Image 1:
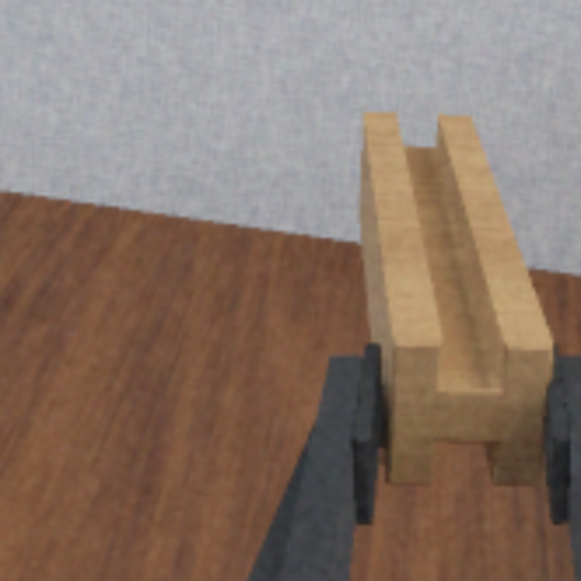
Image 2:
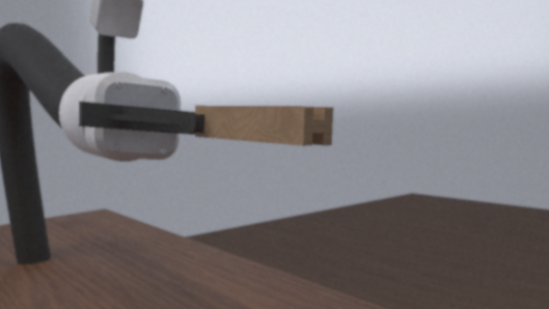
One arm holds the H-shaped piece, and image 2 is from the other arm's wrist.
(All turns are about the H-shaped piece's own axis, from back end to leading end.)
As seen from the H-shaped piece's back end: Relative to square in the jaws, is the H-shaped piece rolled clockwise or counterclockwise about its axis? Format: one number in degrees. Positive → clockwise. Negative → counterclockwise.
4
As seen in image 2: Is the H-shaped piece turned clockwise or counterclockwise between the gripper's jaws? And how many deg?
Counterclockwise, 4°
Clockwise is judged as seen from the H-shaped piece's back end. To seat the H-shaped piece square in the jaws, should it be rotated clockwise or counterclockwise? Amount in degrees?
Counterclockwise, 4°
